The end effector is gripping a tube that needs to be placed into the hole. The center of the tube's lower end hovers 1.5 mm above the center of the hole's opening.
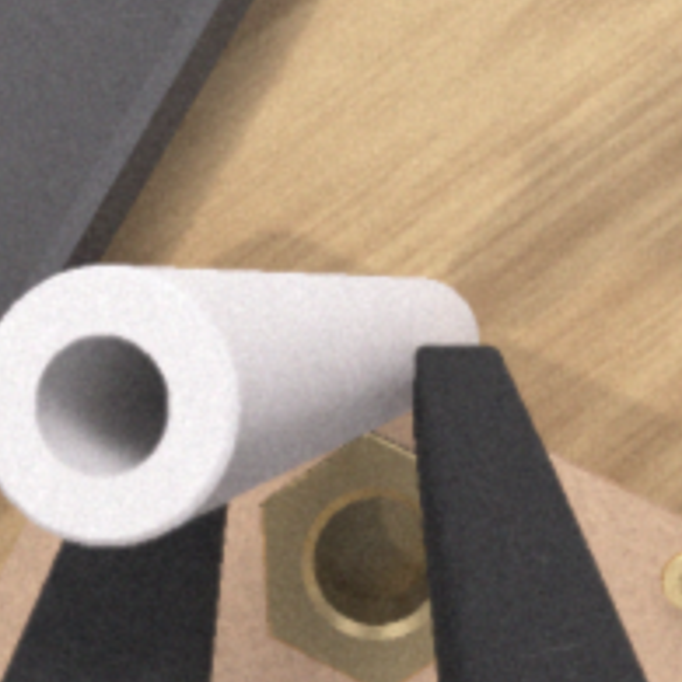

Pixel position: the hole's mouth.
[376, 563]
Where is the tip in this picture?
[417, 339]
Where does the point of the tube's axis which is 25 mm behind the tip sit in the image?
[378, 347]
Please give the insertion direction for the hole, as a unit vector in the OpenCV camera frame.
[0.00, 0.08, 1.00]
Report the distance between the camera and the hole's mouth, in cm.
18.0 cm
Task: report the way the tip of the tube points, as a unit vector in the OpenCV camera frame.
[0.20, 0.08, 0.98]
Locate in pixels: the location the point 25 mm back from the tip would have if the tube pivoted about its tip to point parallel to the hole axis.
[433, 348]
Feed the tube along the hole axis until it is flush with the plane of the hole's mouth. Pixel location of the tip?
[417, 338]
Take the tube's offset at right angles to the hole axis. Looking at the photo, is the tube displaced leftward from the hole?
No
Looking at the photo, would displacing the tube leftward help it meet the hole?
Yes
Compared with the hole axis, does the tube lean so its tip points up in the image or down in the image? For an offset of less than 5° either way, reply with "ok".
ok
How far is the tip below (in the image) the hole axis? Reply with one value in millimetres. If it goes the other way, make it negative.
-24.3
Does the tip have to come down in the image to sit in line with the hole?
yes
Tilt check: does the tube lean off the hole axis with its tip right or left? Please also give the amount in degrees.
12° right
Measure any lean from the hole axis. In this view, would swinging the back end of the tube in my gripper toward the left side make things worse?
Yes
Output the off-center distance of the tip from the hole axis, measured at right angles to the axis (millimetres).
24.7
